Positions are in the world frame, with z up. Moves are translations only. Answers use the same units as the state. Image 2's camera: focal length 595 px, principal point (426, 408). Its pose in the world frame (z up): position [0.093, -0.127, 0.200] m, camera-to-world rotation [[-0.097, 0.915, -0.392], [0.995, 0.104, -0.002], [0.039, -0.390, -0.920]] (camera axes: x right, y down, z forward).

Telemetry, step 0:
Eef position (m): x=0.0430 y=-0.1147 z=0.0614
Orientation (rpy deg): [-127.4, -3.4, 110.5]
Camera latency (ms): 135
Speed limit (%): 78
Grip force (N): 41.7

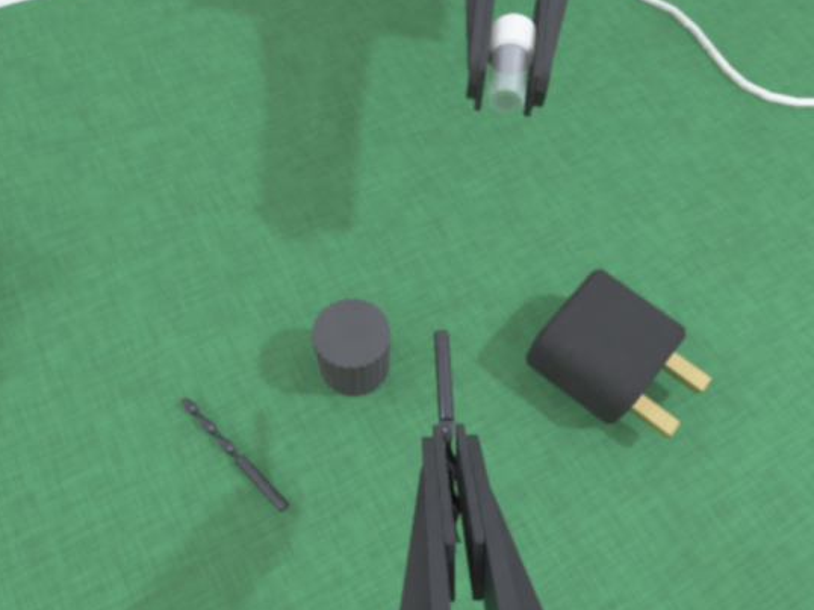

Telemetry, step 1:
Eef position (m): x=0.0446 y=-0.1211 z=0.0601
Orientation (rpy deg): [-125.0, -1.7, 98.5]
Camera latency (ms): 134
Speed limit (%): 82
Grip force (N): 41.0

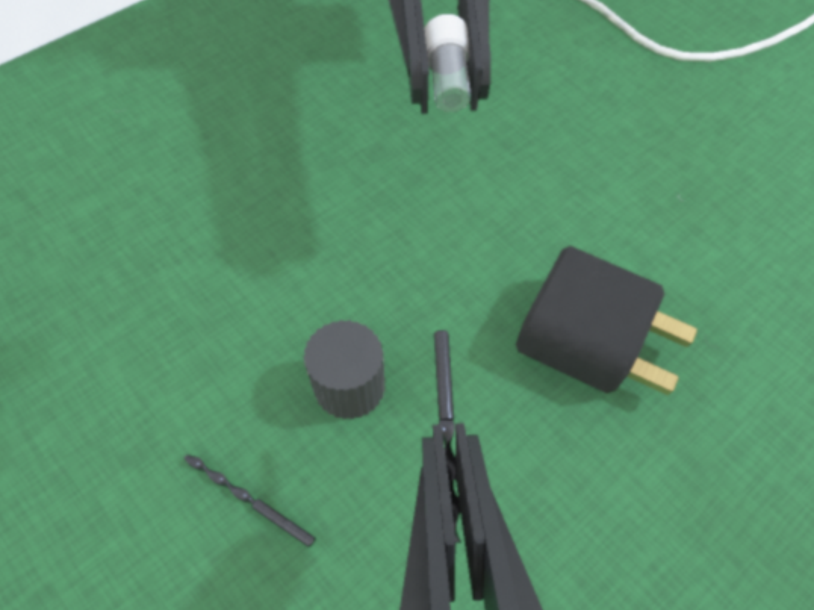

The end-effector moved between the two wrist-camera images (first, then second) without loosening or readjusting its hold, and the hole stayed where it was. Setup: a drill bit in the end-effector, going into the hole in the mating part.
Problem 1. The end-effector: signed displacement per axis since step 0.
x=0.0016 y=-0.0064 z=-0.0013
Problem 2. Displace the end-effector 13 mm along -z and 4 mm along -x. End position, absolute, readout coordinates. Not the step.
x=0.0406 y=-0.1211 z=0.0471
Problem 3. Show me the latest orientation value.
[-125.0, -1.7, 98.5]
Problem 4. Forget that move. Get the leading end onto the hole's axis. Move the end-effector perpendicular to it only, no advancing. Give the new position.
x=0.0428 y=-0.1110 z=0.0611
